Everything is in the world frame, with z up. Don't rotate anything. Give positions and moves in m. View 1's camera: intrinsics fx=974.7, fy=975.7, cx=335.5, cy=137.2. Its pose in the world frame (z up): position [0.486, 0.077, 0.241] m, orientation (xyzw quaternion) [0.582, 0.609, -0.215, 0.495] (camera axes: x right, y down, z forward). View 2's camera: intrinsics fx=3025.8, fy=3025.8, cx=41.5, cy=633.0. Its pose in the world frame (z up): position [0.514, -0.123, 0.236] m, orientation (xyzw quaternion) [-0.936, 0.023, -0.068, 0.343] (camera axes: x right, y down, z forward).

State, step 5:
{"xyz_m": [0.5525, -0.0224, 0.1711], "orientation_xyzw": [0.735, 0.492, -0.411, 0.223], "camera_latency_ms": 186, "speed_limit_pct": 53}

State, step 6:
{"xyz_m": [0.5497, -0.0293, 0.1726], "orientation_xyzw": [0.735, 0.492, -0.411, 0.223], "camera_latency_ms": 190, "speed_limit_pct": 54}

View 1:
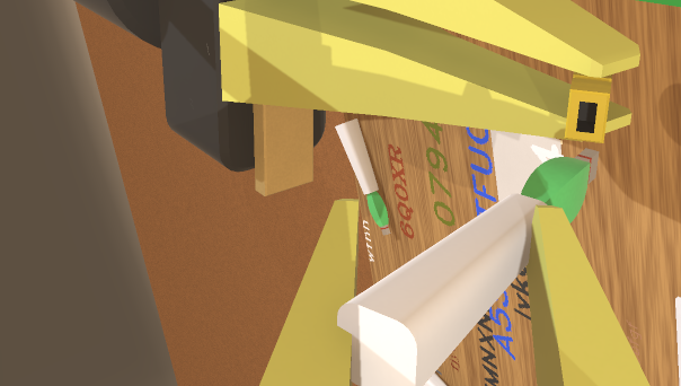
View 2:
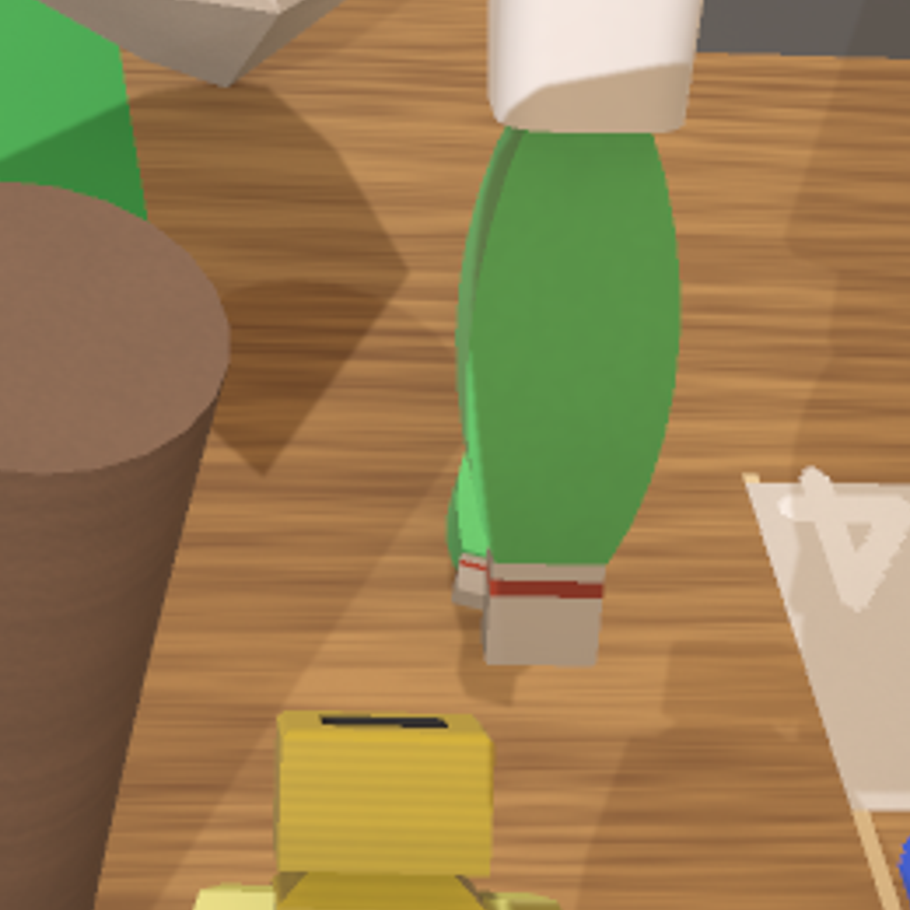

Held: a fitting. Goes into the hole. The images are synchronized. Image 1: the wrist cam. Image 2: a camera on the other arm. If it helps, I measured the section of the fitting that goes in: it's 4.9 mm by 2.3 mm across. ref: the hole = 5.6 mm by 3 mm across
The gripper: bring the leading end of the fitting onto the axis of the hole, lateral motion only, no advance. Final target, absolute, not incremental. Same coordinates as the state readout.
[0.5426, -0.0296, 0.1729]
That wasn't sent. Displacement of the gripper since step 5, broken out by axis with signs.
[-0.0028, -0.0069, 0.0015]
